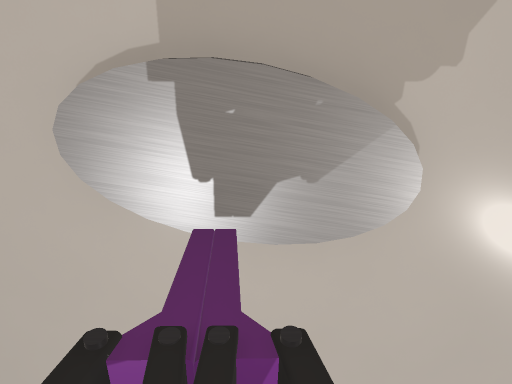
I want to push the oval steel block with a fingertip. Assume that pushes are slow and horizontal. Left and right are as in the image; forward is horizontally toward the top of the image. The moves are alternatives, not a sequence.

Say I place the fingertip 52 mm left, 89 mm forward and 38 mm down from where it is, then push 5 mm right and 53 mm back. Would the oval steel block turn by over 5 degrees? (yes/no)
yes

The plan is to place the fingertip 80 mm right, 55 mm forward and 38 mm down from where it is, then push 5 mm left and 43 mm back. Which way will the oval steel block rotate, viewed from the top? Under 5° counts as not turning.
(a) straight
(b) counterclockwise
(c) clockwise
c

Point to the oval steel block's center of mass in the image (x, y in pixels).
(246, 156)

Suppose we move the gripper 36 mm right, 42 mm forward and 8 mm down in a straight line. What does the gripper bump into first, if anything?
Nothing

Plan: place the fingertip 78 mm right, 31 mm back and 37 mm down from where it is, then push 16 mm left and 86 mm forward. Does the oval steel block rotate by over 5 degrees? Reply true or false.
true

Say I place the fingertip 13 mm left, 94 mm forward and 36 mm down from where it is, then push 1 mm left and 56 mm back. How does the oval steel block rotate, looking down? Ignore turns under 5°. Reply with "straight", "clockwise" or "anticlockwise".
anticlockwise
